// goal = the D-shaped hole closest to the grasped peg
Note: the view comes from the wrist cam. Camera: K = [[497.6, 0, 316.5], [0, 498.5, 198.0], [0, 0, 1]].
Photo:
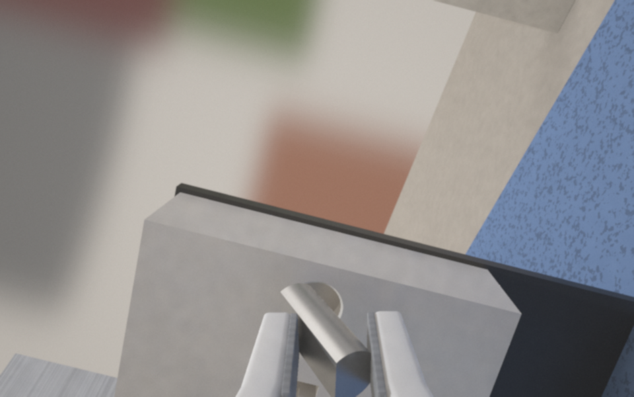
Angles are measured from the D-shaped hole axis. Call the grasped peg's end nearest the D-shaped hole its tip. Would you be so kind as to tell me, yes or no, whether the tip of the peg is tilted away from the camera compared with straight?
No
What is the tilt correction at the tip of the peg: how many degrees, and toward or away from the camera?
6° away from the camera
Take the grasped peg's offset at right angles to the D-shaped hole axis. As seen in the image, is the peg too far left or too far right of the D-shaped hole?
Too far left
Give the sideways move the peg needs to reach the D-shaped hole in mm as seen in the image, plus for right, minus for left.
+7 mm
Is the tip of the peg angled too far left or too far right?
Too far left
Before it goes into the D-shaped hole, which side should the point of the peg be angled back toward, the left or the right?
It should be angled back toward the right.
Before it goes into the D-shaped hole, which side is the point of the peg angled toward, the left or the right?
It's angled toward the left.
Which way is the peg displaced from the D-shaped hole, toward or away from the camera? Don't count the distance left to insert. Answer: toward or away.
toward
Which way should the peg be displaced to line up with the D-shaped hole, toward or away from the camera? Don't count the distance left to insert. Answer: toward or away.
away
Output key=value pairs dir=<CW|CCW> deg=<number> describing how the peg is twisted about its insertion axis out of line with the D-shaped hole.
dir=CCW deg=15
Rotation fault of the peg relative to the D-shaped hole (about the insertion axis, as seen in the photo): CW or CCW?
CCW
